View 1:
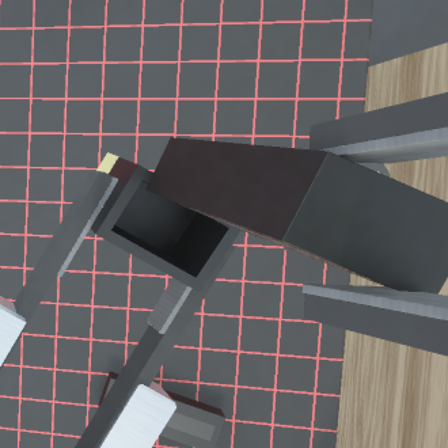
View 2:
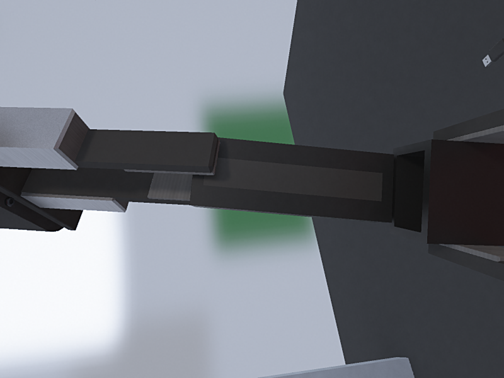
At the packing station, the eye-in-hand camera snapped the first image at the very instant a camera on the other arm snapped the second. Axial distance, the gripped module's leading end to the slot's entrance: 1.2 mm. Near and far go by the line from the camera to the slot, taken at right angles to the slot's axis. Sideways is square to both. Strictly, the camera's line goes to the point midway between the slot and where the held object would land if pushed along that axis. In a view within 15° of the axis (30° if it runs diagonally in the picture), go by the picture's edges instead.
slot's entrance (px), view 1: x=169, y=229
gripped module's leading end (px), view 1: x=202, y=182
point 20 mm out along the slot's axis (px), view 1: x=187, y=241
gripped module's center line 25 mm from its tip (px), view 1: x=236, y=191
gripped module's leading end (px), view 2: x=383, y=190
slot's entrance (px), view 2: x=408, y=191
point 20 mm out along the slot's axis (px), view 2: x=361, y=189
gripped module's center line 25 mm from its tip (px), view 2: x=330, y=185
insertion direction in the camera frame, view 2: [1.00, 0.04, 0.08]
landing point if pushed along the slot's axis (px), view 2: x=385, y=190
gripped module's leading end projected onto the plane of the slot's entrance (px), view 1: x=200, y=182

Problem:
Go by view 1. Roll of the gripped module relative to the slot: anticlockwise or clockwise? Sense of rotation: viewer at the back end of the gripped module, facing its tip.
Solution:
anticlockwise

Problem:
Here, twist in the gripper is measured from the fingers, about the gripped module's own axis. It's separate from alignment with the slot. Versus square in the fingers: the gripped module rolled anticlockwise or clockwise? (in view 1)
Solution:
clockwise

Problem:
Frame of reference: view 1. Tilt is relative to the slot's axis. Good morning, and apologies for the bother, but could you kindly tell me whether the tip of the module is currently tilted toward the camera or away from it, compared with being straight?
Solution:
Toward

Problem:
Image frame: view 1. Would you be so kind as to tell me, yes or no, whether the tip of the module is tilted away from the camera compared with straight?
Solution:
No

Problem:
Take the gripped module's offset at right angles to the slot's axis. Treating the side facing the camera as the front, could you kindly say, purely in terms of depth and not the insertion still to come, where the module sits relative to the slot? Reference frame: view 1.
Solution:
Behind it

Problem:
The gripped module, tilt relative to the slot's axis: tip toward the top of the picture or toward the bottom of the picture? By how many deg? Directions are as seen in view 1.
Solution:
2° down

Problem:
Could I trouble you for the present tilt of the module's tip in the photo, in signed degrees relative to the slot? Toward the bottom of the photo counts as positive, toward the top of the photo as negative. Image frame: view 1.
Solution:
+2°

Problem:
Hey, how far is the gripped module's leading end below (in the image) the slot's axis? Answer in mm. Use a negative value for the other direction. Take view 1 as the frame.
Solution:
-17.6

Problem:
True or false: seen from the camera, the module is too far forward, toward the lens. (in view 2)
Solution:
False

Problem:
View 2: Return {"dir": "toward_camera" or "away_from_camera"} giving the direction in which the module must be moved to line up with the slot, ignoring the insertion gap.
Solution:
{"dir": "toward_camera"}
